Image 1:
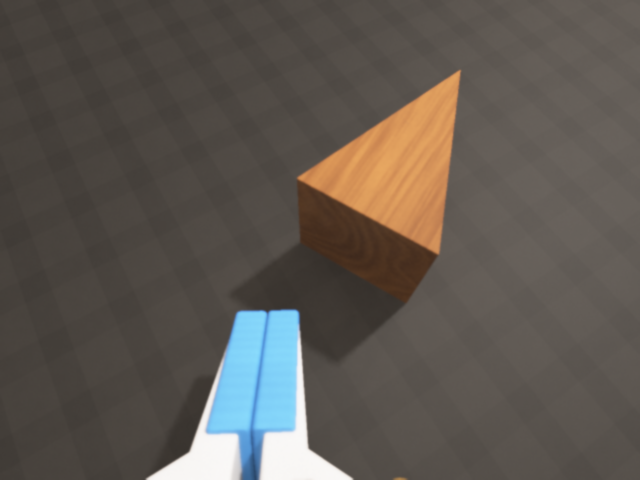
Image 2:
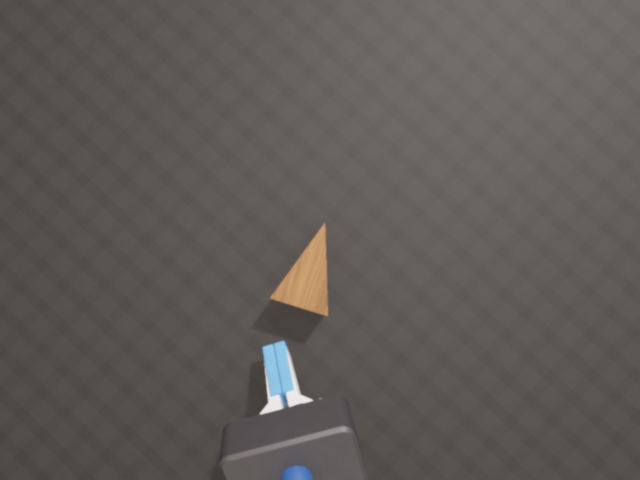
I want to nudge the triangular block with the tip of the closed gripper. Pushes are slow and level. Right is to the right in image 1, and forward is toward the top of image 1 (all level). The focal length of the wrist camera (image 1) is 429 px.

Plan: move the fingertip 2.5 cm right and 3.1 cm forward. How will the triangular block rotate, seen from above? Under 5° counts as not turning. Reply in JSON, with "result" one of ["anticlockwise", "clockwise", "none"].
{"result": "none"}

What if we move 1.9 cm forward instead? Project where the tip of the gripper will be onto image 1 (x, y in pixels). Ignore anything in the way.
(274, 271)
